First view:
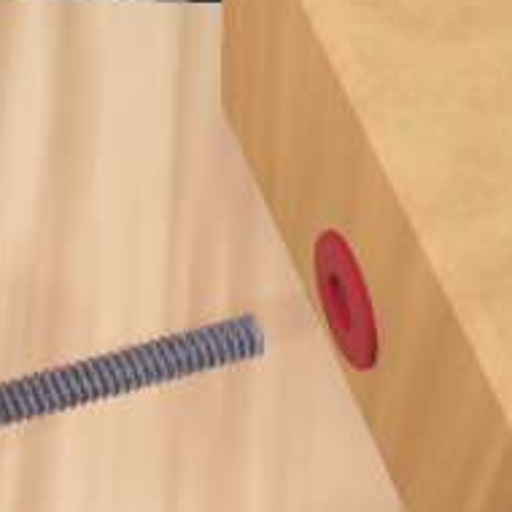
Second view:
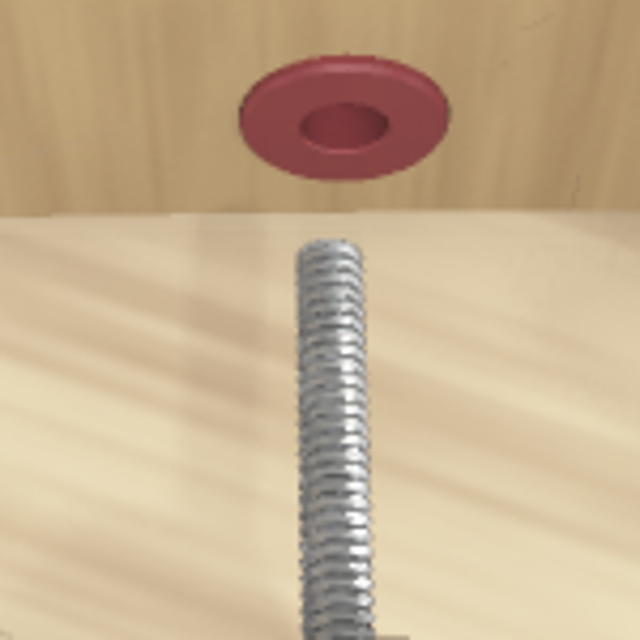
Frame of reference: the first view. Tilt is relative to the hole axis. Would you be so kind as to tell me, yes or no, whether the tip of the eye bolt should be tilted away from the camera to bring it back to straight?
No

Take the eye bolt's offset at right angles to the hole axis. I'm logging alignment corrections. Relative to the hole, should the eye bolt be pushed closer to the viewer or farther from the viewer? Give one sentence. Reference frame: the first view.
It should be pushed closer to the viewer.

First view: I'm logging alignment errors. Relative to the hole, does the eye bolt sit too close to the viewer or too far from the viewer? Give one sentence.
It sits too far from the viewer.

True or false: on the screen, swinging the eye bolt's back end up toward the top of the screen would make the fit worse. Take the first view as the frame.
True

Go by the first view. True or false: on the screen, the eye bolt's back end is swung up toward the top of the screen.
True

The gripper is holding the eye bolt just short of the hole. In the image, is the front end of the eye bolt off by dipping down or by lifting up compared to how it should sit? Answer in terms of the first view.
down
